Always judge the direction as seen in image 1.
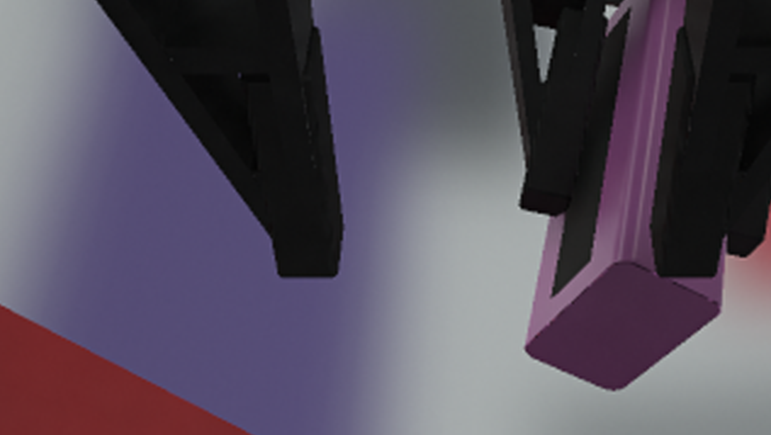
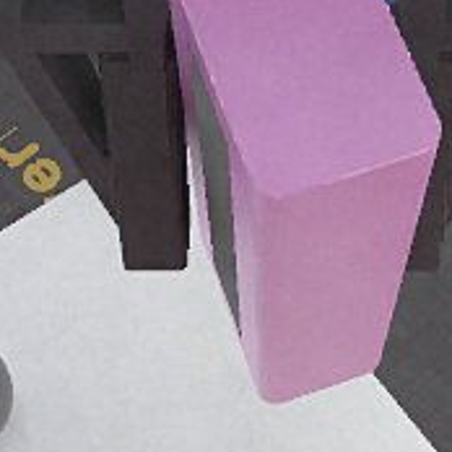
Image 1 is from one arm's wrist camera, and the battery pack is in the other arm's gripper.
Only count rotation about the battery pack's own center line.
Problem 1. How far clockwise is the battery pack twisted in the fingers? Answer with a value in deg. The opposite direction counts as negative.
19
